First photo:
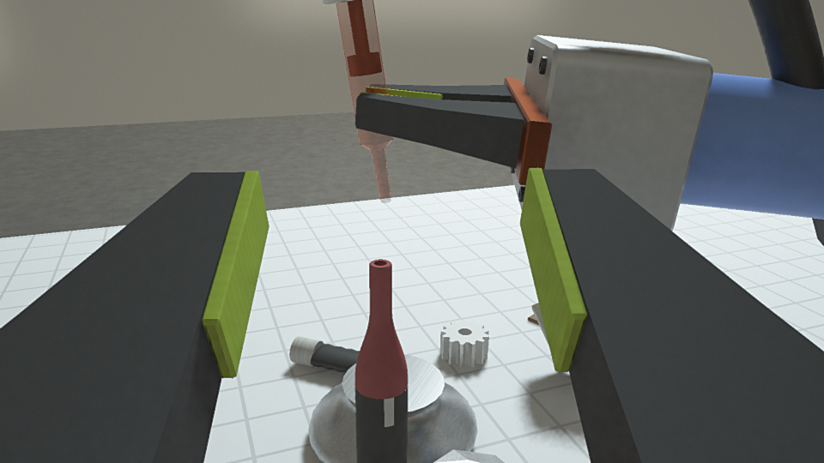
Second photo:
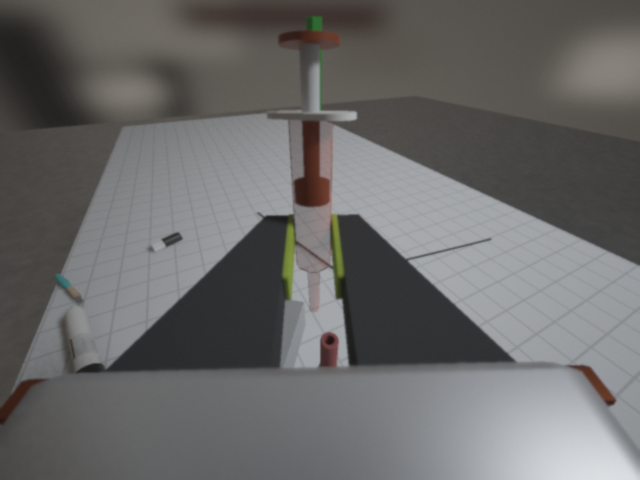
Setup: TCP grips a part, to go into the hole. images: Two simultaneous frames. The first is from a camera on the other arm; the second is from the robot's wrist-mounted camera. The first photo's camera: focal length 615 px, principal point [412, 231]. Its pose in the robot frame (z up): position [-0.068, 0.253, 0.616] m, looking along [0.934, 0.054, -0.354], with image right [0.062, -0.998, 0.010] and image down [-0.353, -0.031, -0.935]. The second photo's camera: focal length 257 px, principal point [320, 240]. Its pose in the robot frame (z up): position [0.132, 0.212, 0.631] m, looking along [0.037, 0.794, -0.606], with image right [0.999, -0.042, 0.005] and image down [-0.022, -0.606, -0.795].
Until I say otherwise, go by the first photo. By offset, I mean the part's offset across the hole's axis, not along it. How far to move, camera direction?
7.0 mm away from the camera.
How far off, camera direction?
7.0 mm too close to the camera.
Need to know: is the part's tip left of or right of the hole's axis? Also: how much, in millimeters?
right, 2.2 mm
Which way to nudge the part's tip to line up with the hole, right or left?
left
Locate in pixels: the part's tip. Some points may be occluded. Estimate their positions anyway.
[386, 201]
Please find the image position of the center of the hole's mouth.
[380, 263]
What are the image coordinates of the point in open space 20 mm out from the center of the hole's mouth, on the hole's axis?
[380, 212]
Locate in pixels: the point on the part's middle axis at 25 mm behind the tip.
[374, 130]
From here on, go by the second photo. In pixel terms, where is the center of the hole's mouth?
[329, 340]
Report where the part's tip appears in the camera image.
[314, 309]
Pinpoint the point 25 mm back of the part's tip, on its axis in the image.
[313, 253]
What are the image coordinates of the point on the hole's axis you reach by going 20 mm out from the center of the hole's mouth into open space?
[330, 312]
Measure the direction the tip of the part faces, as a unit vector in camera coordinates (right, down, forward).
[0.00, 0.87, 0.49]
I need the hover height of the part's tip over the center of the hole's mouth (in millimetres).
26.2 mm
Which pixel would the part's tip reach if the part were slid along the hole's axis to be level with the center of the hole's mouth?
[314, 346]
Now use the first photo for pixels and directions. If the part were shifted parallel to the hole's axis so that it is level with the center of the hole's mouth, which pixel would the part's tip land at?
[386, 270]
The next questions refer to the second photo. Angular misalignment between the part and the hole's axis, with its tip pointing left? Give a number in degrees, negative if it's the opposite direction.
-0.7
